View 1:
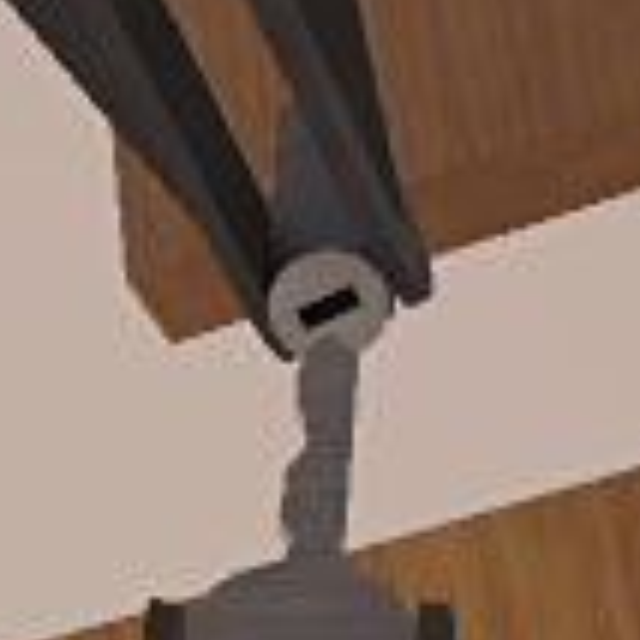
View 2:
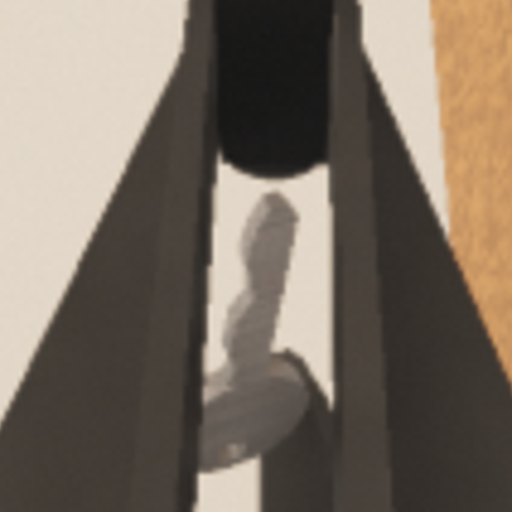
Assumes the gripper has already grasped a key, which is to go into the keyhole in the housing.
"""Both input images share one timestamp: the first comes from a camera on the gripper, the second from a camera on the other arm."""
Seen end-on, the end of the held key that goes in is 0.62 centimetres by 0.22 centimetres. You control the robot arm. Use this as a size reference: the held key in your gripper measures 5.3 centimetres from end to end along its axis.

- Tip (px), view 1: (328, 345)
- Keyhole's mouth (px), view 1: (328, 307)
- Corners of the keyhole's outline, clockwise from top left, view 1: (293, 310), (353, 283), (364, 305), (305, 331)
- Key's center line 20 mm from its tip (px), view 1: (316, 475)
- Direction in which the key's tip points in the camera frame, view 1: [0.12, -0.71, 0.69]
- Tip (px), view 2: (273, 199)
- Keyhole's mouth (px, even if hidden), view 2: (273, 142)
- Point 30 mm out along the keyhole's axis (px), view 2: (273, 335)
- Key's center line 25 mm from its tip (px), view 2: (248, 332)
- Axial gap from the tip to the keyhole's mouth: 8.4 mm
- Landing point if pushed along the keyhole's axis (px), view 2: (273, 142)
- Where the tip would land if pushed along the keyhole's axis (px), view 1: (329, 307)
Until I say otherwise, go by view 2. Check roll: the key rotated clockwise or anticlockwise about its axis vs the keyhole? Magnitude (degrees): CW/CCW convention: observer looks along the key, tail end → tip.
27° clockwise
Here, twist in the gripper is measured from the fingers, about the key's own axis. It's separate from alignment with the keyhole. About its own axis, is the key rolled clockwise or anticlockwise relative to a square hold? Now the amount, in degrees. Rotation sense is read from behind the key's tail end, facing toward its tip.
0°
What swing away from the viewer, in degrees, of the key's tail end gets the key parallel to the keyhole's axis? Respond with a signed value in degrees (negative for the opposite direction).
-8
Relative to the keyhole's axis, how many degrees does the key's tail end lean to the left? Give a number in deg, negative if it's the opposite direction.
7
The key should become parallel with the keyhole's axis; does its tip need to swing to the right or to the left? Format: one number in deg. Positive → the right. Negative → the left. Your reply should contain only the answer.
-7
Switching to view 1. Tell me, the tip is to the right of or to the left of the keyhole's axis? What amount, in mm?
0.0 mm
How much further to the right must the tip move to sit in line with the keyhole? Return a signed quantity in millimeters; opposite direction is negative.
0.0
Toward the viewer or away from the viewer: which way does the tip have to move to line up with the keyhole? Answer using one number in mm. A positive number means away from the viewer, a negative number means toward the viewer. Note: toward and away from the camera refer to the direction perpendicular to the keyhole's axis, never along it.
0.0
